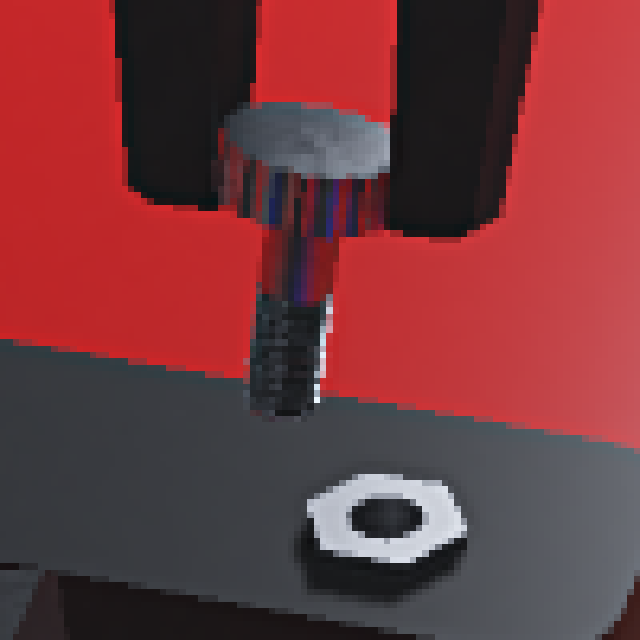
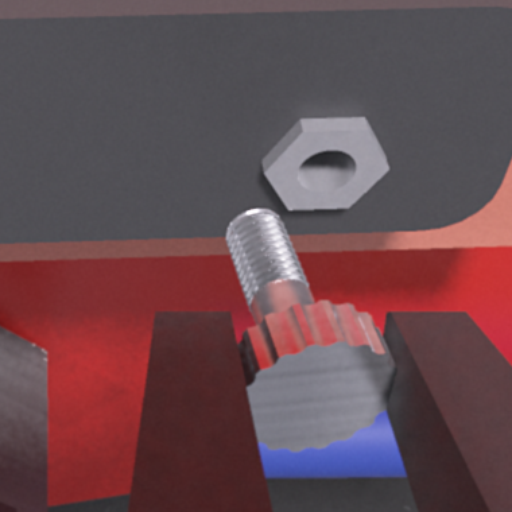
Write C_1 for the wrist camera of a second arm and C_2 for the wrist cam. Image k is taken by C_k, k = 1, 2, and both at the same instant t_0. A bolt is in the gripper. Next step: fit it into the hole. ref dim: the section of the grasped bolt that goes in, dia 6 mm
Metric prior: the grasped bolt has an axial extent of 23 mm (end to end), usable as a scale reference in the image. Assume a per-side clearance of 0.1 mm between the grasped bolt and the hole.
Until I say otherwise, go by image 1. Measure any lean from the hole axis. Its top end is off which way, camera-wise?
Away from the camera.
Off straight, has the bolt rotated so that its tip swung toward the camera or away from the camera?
Toward the camera
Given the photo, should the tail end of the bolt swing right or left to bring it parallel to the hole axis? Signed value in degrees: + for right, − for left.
-8
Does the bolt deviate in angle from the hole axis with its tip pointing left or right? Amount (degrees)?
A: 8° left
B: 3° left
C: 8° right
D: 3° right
A
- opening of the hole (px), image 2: [326, 171]
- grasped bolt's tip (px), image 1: [279, 404]
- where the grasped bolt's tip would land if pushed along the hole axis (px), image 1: [282, 494]
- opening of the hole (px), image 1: [386, 517]
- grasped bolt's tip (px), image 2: [253, 229]
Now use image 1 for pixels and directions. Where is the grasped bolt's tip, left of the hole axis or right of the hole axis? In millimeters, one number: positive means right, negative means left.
-8
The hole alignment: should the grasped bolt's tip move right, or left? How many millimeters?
8 mm right
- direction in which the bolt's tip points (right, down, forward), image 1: [-0.20, 0.85, 0.48]
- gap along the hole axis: 9 mm
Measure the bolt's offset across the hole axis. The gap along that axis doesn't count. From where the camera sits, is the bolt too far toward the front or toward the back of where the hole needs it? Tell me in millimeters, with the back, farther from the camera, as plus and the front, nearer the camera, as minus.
+3 mm
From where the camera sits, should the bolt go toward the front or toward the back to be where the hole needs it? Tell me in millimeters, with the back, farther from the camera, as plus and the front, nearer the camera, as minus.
-3 mm
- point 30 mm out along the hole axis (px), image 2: [380, 409]
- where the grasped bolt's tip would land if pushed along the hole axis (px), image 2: [243, 169]
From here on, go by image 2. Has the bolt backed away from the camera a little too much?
No
